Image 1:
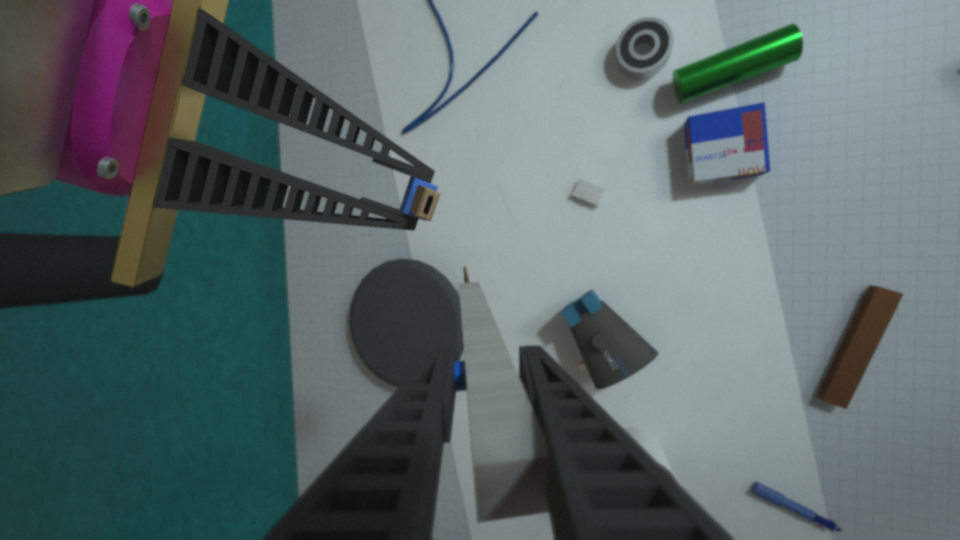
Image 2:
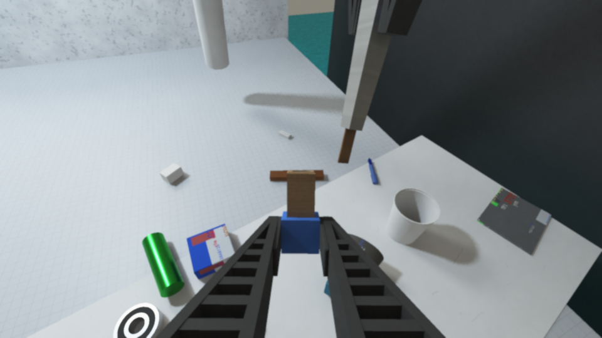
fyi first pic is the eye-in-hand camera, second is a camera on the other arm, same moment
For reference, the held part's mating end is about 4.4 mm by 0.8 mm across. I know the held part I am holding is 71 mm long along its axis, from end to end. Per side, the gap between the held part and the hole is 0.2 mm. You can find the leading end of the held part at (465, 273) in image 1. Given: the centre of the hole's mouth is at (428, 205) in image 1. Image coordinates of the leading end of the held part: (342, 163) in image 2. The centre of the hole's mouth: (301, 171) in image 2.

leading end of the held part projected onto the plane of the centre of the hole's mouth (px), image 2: (342, 164)
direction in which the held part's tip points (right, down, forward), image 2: [-0.19, 0.95, 0.26]
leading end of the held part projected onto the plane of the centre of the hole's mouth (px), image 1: (464, 272)
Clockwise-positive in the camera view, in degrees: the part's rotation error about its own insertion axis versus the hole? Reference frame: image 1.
-25°
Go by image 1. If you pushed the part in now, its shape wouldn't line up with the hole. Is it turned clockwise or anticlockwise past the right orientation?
It's turned anticlockwise past it.
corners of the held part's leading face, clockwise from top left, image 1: (463, 266), (465, 266), (466, 280), (464, 280)
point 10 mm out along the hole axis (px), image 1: (435, 209)
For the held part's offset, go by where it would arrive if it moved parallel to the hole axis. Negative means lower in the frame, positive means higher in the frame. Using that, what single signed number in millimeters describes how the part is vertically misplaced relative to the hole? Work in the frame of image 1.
-20.0 mm
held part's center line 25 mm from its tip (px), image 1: (474, 315)
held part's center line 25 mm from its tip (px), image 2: (360, 91)
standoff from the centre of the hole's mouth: 0.4 mm
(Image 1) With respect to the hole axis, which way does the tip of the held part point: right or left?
right
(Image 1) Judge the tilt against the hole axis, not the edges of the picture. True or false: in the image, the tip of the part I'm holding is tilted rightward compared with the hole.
True
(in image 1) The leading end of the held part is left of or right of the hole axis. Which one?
right
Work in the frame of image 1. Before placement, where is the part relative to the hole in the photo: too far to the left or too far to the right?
It's too far to the right.
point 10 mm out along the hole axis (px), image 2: (301, 136)
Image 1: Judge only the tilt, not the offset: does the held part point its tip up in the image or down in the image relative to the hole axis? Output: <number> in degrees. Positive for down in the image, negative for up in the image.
-7
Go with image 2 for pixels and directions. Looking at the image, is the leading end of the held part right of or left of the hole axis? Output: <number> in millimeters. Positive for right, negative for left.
+13.2
